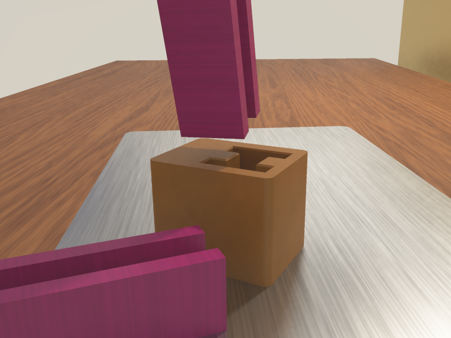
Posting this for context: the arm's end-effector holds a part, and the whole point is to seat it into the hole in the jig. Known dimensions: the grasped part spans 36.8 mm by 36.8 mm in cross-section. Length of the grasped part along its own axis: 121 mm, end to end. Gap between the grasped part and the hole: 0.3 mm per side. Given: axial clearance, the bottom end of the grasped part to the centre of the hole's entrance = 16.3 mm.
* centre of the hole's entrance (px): (247, 157)
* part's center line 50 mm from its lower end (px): (211, 37)
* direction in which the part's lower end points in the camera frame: [0.11, 0.86, 0.50]
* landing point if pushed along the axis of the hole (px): (222, 150)
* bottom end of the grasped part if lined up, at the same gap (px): (247, 129)
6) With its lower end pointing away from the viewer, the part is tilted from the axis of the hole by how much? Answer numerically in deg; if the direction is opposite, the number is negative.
13
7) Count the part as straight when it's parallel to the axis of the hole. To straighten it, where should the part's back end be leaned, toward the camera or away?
It should be leaned away from the camera.
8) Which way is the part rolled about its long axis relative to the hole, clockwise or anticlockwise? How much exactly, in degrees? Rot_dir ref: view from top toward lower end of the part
anticlockwise, 11 degrees
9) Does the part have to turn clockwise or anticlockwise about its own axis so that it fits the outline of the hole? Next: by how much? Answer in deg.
clockwise, 11 degrees
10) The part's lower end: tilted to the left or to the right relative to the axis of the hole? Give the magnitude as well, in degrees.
right, 5 degrees
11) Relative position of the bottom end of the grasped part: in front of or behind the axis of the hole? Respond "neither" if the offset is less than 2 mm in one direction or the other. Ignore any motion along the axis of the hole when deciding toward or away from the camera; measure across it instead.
behind
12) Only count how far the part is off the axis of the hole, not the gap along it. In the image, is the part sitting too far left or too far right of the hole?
Left
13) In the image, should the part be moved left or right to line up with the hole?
Right
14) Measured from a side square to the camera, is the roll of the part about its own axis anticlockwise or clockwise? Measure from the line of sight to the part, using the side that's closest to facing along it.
clockwise
